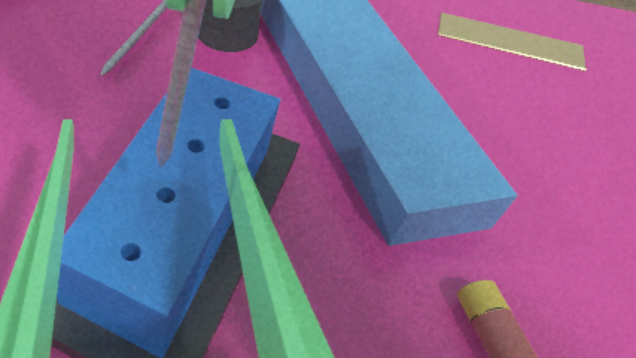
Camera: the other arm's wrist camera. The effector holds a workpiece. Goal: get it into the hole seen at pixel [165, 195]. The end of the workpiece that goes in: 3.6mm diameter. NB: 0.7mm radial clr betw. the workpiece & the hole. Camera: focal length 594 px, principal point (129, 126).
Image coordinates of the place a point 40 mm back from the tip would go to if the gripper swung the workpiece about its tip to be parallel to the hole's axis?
(169, 28)
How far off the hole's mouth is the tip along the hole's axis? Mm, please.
21.6 mm
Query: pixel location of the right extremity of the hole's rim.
(175, 195)
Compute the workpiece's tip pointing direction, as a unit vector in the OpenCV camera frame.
[-0.09, 0.66, 0.75]
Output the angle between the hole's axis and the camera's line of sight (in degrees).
36°
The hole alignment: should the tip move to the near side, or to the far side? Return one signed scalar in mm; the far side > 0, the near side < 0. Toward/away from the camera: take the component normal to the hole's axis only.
8.1
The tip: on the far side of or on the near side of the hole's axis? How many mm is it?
near side, 8.1 mm
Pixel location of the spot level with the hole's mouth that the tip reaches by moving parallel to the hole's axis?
(157, 220)
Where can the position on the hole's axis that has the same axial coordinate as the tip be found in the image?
(170, 141)
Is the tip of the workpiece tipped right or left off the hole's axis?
left
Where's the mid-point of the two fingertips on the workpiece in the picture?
(202, 8)
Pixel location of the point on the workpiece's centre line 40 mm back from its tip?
(188, 32)
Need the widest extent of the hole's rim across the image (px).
19 px
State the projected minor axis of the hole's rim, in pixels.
15 px
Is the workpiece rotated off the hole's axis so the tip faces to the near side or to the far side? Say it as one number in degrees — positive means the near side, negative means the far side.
-1
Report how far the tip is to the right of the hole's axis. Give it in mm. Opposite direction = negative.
-1.7
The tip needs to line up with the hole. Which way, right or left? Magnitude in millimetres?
right, 1.7 mm
